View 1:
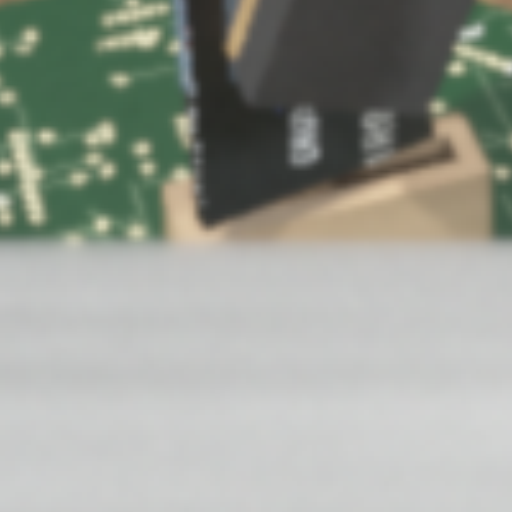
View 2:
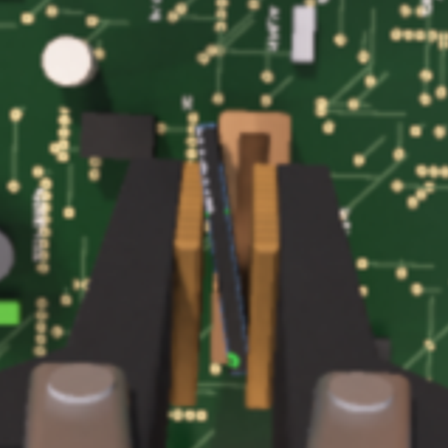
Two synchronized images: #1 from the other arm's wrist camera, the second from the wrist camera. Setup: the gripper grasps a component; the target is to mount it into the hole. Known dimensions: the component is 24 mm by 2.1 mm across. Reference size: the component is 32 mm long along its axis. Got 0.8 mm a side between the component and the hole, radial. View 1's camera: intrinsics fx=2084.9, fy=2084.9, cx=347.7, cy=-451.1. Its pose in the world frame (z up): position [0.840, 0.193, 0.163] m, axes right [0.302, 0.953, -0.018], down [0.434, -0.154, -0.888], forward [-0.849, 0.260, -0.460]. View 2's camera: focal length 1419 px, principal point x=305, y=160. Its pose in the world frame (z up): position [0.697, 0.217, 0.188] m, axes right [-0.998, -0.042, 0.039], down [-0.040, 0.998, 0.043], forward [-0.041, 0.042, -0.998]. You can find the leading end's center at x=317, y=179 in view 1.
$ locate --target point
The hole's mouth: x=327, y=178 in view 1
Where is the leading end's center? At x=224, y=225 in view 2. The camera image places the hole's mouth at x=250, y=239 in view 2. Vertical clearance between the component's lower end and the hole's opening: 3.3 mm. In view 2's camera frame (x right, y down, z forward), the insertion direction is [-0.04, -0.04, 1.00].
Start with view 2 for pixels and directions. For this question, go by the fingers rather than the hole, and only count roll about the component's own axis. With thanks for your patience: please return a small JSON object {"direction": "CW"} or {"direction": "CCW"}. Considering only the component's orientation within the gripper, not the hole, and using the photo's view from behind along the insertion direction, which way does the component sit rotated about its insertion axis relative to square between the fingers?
{"direction": "CCW"}
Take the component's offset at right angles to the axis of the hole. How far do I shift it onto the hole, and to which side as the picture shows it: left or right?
3 mm to the right
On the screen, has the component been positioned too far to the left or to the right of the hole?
It has been positioned too far to the left.
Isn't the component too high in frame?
Yes
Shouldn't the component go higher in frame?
No
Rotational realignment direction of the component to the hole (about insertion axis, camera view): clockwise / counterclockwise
clockwise
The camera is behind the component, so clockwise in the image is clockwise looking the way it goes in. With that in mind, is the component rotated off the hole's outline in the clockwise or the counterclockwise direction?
It's rotated off in the counterclockwise direction.
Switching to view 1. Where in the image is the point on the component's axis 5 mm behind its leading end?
x=314, y=138
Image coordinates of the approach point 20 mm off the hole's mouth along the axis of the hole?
x=322, y=13
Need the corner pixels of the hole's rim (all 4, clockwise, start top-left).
x=191, y=195, x=446, y=134, x=460, y=160, x=201, y=224
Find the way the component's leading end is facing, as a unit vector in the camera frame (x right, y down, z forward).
[0.04, 0.89, 0.45]
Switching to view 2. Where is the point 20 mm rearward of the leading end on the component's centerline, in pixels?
x=223, y=239
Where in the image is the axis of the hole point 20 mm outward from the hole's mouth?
x=250, y=258
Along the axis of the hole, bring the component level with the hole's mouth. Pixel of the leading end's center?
x=224, y=223
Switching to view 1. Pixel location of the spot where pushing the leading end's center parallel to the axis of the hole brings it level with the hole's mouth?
x=318, y=205
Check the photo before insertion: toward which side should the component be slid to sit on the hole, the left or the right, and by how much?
The right, 1 mm
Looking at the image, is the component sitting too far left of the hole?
Yes
